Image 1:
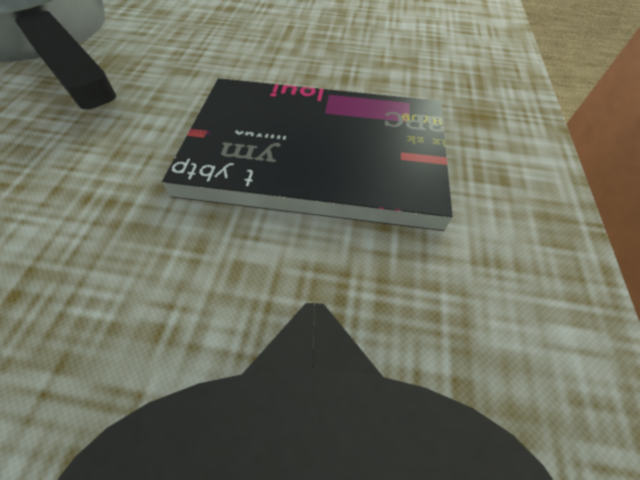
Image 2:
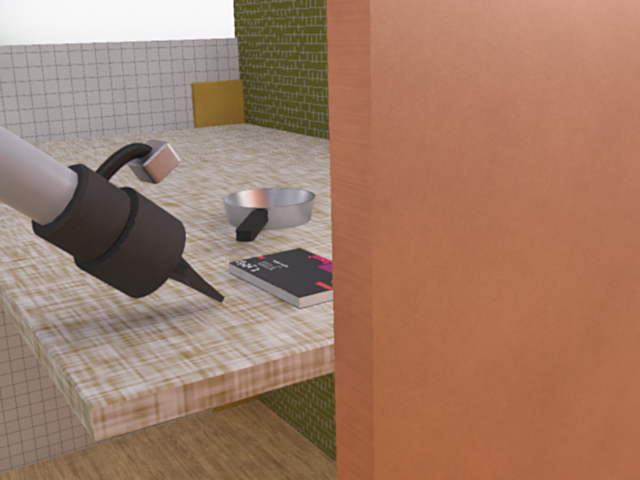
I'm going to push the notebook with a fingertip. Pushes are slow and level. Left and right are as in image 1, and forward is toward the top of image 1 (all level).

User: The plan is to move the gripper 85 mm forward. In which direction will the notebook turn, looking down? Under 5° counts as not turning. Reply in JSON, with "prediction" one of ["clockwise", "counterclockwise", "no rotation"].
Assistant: {"prediction": "no rotation"}

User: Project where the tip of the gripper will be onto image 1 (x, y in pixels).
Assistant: [315, 166]

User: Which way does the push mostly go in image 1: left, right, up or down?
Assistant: up

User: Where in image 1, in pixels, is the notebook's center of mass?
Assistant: [316, 145]

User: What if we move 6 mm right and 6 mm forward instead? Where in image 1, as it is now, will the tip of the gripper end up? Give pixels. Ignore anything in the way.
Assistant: [328, 296]
